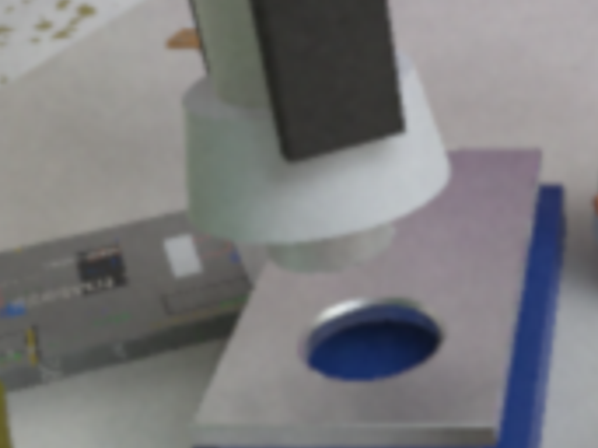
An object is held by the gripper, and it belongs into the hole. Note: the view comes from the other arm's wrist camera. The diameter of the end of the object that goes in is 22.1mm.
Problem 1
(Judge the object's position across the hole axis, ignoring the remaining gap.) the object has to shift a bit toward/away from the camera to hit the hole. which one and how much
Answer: toward, 3.3 mm
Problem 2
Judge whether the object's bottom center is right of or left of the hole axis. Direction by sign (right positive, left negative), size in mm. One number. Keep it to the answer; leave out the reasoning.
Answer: -4.3
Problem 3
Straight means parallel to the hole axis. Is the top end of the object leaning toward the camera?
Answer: No
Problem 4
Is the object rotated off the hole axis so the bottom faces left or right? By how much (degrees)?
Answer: right, 1°
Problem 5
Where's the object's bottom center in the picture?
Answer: (331, 247)
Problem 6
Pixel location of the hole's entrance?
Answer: (371, 337)
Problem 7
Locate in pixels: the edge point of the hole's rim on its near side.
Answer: (378, 376)
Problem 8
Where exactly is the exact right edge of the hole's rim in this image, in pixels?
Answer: (440, 326)
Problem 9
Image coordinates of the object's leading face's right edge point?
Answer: (390, 236)
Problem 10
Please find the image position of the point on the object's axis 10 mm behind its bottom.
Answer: (321, 194)
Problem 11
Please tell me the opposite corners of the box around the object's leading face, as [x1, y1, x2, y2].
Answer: [272, 222, 390, 273]
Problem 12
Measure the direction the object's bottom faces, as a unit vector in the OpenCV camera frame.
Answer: [0.10, 0.87, 0.48]
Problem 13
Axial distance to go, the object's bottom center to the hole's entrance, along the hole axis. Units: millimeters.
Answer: 17.9 mm
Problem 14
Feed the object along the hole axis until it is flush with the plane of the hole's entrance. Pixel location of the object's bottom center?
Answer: (346, 331)
